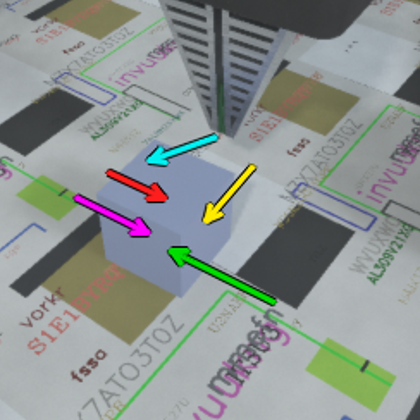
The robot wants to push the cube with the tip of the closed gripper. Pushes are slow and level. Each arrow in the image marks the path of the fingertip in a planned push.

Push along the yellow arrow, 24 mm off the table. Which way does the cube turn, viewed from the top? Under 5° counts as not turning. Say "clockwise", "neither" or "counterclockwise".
clockwise
